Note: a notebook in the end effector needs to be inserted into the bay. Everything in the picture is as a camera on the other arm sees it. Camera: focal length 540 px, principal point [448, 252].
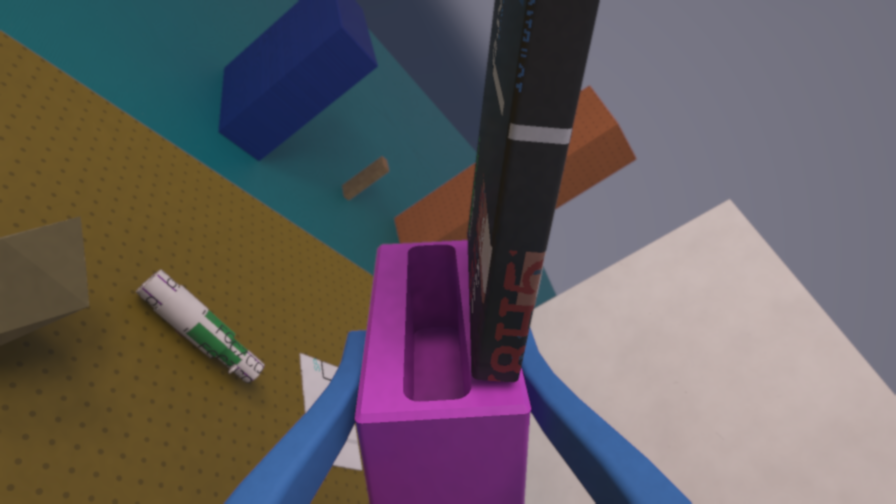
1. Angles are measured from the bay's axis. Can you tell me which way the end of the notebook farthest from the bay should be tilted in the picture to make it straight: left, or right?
Left
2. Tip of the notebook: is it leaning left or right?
Left.
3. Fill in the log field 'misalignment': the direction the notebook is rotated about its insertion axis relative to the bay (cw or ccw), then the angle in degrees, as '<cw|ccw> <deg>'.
cw 3.4
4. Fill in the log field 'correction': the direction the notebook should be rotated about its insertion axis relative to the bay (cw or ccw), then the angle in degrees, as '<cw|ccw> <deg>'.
ccw 3.4
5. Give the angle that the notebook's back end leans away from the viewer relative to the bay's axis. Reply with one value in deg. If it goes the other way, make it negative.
-2.3
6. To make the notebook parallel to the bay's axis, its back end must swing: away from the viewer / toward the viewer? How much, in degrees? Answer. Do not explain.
Away, 2.3 deg
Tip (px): [488, 293]
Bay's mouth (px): [433, 307]
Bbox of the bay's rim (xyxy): [402, 243, 473, 402]
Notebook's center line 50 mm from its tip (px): [512, 139]
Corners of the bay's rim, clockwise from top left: [407, 246], [454, 243], [473, 398], [402, 402]
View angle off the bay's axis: 53.9 deg
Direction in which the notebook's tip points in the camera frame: [-0.08, 0.84, 0.54]
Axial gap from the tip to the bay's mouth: 4.5 mm
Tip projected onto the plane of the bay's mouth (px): [488, 305]
